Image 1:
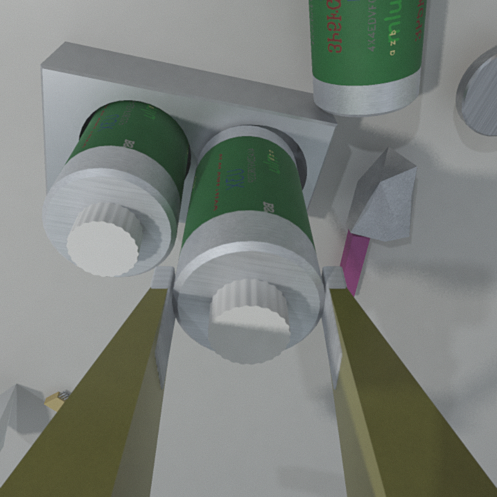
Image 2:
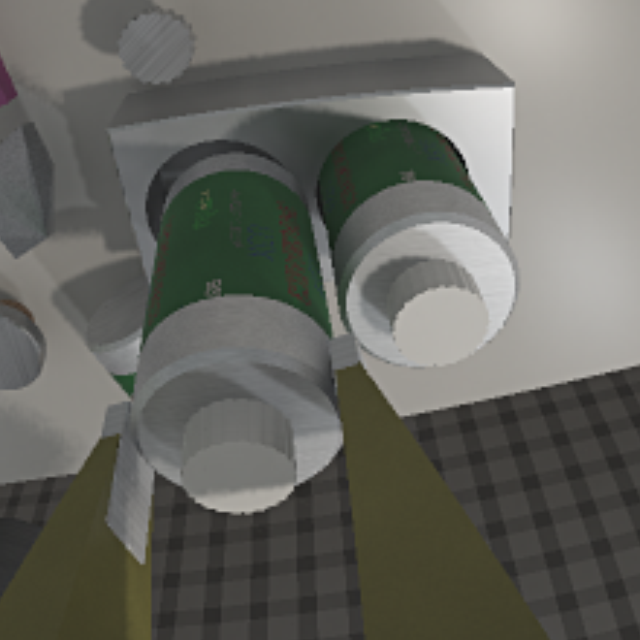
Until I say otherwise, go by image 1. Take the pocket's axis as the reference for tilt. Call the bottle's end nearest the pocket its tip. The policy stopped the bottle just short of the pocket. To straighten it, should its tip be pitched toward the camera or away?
Its tip should be pitched toward the camera.
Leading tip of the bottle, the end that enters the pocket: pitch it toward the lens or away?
Toward the lens
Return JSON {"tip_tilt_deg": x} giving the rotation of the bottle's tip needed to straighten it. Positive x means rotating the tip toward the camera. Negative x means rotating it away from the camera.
{"tip_tilt_deg": 3}
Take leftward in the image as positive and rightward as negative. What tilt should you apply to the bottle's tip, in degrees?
2°
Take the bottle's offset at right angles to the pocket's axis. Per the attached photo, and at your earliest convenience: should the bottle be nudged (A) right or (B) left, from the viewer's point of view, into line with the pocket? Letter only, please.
A
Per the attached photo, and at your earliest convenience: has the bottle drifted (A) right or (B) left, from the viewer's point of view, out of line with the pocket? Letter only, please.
B
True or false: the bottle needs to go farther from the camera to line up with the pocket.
True
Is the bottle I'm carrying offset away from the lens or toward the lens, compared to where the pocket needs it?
It's offset toward the lens.
